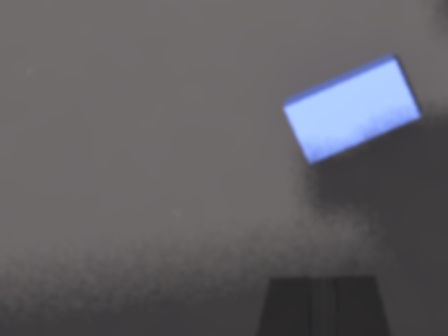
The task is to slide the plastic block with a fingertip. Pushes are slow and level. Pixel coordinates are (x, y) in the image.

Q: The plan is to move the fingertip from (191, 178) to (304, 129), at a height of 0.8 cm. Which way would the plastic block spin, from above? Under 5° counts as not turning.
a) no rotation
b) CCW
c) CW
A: a
